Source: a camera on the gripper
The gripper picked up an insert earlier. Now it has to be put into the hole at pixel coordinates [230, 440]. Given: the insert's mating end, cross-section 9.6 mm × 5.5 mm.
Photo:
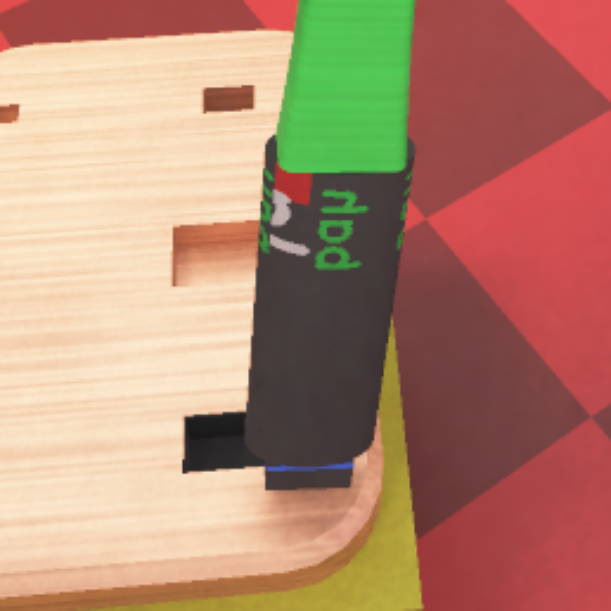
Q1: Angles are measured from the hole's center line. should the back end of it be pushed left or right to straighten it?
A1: left
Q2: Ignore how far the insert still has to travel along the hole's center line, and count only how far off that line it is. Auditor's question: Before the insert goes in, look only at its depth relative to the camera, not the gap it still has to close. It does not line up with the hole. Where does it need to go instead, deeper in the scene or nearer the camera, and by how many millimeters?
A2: Deeper in the scene, 5.4 mm
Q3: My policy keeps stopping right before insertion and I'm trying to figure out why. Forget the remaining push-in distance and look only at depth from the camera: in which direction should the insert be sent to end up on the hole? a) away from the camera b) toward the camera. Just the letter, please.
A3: a
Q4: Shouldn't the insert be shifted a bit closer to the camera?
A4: No
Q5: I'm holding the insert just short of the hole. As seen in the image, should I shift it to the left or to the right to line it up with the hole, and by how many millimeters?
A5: To the left, 8.1 mm
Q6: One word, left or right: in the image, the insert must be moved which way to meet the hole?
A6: left
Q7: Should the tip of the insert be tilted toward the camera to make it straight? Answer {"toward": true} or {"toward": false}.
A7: {"toward": false}
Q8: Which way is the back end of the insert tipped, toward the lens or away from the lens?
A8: Away from the lens
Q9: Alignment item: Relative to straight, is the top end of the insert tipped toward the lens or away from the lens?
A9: The top end is tipped 10.3° away from the lens.
